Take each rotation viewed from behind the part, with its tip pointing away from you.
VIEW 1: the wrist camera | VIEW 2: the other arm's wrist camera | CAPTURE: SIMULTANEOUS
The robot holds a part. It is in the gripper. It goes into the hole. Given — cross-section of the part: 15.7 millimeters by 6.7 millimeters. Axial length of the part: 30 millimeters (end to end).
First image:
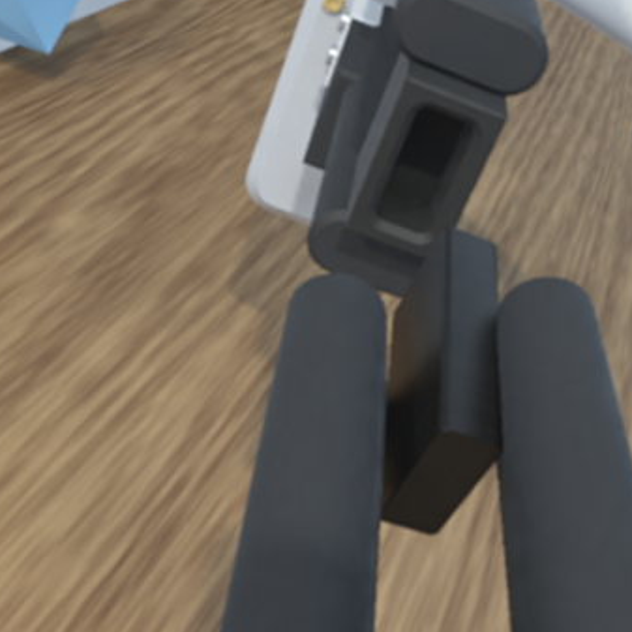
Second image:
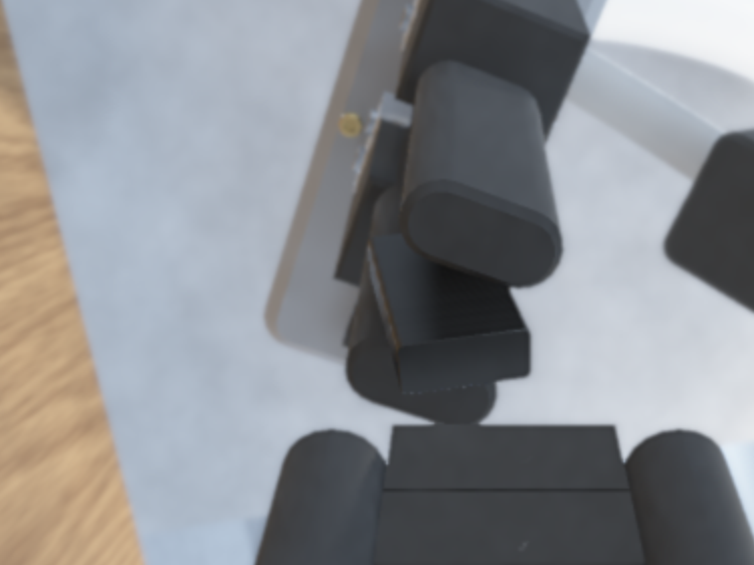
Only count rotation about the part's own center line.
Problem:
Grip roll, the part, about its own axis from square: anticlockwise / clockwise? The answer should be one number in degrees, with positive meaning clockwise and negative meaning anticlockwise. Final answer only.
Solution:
23.4
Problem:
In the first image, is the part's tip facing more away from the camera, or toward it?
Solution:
away
